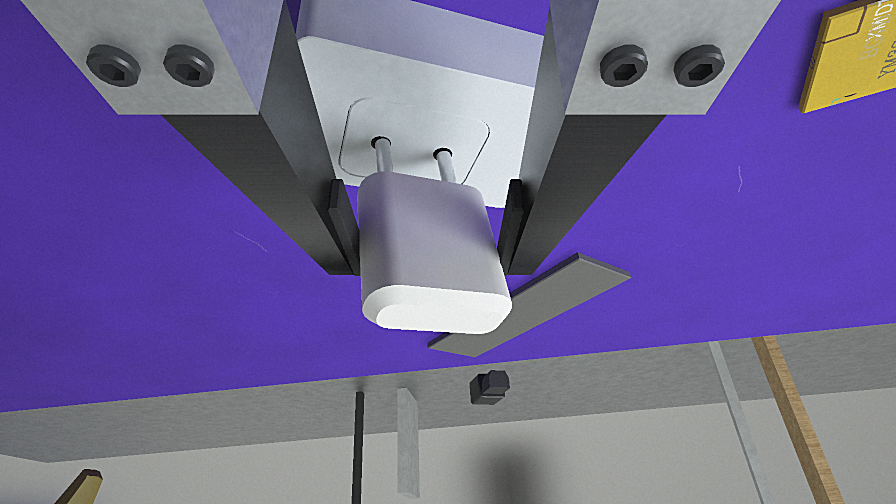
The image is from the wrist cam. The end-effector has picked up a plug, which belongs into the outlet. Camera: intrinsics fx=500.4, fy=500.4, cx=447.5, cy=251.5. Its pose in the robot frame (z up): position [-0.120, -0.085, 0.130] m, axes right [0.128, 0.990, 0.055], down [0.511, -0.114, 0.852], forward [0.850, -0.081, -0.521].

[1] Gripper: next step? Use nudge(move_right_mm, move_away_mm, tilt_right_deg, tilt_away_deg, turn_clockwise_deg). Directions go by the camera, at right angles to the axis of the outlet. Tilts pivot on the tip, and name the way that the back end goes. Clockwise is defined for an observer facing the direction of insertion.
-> nudge(-0.4, 0.5, -5, 8, -3)
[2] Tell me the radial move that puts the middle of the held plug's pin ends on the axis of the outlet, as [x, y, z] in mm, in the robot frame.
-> [0.4, -0.5, 0.0]
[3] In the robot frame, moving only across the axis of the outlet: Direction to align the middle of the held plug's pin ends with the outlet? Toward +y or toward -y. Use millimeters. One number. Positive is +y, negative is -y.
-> 0
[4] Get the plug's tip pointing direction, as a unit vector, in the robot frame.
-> [0.13, -0.11, -0.99]
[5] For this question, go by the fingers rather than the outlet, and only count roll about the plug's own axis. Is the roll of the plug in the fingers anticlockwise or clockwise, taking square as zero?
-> clockwise
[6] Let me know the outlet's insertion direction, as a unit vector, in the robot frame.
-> [0.00, 0.00, -1.00]
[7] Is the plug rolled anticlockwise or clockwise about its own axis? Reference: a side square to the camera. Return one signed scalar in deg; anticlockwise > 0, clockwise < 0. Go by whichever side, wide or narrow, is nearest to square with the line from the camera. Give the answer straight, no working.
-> -24
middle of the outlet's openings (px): (412, 149)
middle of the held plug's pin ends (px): (413, 149)
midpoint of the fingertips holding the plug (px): (430, 263)
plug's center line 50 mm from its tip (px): (435, 284)
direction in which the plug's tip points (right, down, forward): [-0.15, -0.76, 0.63]
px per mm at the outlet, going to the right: 3.3
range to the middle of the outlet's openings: 15.3 cm
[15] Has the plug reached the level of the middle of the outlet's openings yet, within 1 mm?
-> yes
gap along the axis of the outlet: 1 mm
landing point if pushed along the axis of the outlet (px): (413, 147)
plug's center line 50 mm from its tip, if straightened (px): (417, 301)
